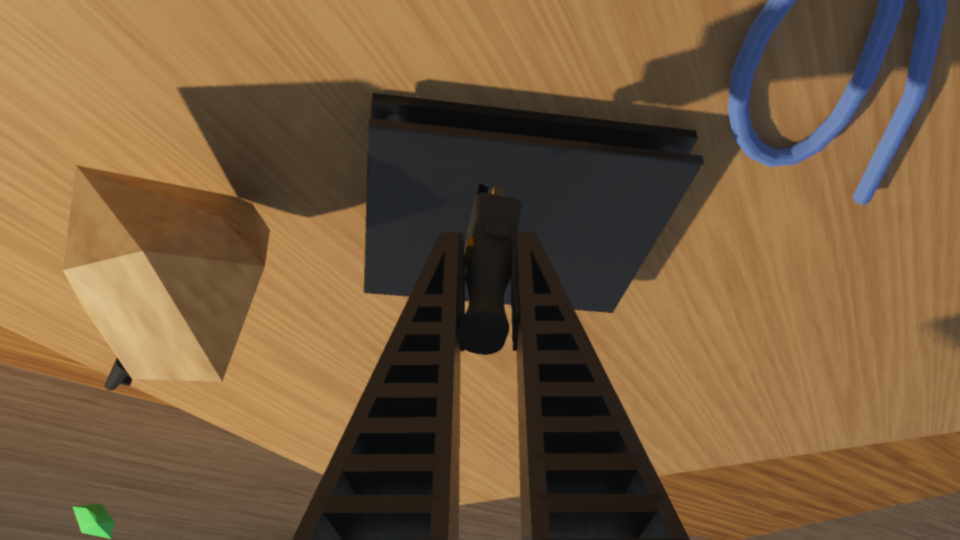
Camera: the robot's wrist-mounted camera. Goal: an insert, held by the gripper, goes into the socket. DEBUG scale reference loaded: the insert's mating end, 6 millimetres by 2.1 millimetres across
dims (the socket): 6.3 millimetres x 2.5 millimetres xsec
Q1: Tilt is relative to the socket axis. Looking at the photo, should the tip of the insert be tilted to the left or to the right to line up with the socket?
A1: To the left.
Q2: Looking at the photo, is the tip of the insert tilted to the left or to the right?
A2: To the right.
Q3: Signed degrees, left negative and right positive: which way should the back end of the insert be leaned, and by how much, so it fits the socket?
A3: +4.3°
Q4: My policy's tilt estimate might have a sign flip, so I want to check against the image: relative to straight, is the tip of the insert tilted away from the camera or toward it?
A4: The tip is tilted away from the camera.
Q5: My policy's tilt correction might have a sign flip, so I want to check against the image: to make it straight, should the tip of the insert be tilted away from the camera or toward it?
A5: The tip should be tilted toward the camera.
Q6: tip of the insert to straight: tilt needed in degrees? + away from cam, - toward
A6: -10.8°
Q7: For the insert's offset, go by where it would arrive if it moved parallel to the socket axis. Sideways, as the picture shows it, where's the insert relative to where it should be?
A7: Too far right
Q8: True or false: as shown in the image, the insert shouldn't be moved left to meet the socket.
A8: False
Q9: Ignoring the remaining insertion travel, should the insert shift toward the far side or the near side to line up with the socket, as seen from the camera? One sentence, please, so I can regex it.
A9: It should shift toward the far side.
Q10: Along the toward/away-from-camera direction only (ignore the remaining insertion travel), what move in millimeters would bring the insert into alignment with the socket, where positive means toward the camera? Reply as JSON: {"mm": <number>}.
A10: {"mm": -11.7}
